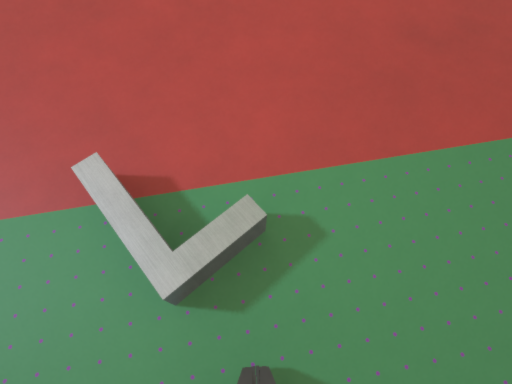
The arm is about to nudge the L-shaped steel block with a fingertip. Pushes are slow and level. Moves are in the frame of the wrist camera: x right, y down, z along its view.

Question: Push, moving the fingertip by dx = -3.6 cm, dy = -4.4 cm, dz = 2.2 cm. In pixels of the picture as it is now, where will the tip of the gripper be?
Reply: (186, 263)

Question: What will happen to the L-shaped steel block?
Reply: It slides along with almost no turn.
